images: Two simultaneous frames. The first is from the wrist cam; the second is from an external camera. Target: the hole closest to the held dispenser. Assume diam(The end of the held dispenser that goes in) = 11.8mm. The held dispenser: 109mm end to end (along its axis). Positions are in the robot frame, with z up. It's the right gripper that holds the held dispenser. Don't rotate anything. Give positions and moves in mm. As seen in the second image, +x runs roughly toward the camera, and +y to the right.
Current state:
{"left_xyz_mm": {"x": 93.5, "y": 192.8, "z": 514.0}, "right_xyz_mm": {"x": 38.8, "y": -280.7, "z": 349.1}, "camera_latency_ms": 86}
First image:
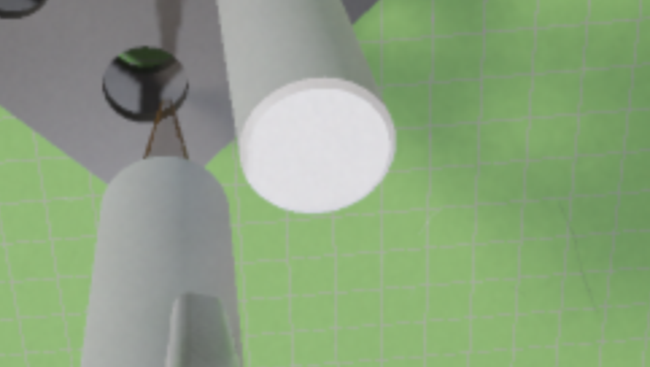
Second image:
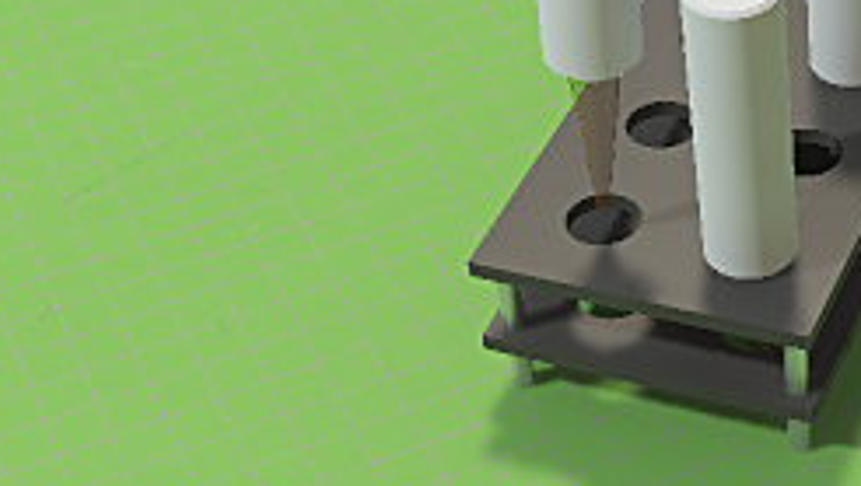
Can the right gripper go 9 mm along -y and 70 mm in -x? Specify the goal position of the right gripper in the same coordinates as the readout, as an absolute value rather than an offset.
{"x": -31.2, "y": -289.7, "z": 349.1}
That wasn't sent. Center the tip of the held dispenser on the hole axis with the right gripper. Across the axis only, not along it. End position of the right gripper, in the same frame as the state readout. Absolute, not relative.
{"x": 34.6, "y": -281.5, "z": 349.1}
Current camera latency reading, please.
86 ms
